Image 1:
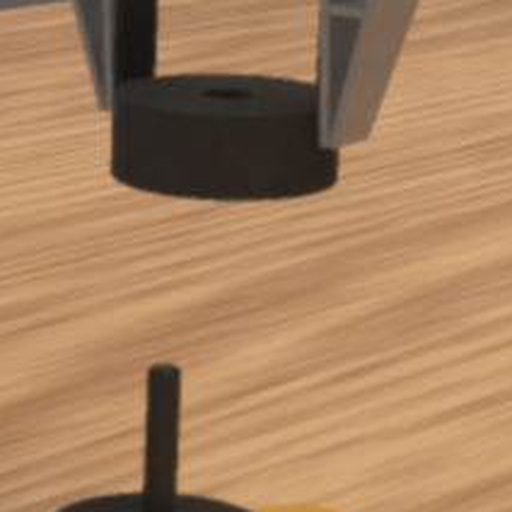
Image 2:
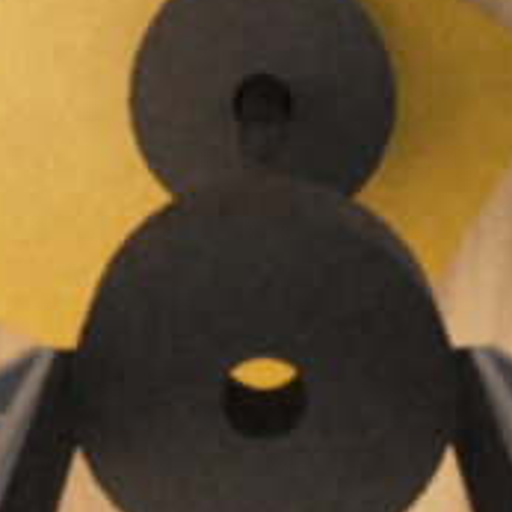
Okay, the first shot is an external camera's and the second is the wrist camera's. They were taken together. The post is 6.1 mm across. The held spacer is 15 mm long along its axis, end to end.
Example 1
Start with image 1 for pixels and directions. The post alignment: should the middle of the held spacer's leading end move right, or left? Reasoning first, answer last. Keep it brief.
Leading end at (223, 176), post at (164, 366)
Gap along the axis ≈ 30.9 mm
Pushed straight on, it lands at (216, 346)
Its miss has a component of 51.0 px right
Scale that way ≈ 5.7 px/mm
Offset = 51.0 / 5.7 = 8.9 mm
Answer: Left

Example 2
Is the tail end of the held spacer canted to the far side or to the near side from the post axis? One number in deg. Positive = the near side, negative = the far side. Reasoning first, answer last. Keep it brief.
If it were straight, the held spacer would be seen about 78° from end-on
It's seen about 78° from end-on
Its tail end leans 78 - 78 = 0°
Answer: 0

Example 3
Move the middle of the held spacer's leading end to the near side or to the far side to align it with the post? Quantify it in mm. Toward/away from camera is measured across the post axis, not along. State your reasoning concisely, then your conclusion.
Image 1: leading end at (223, 176), post at (164, 366)
Image 2: leading end at (263, 350), post at (262, 146)
Let g be the gap along the axis, d the offset away from image 1's camera, and s the offset to the right in image 1
s ≈ 9.0 mm
In image 1 it looks 33.5 mm out along the axis: 0.96 g + 0.28 d = 33.5
In image 2 it looks 22.4 mm out along the axis: 0.21 g + 0.82 d + 0.54 s = 22.4
Solving: g = 31.0 mm, d = 13.5 mm
Answer: Near side, 13.5 mm
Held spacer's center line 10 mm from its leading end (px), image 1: (226, 119)
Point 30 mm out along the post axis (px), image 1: (170, 197)
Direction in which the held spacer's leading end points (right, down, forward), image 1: [-0.01, 0.95, 0.32]
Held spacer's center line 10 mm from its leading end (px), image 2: (264, 383)
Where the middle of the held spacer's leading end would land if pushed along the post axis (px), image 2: (263, 268)
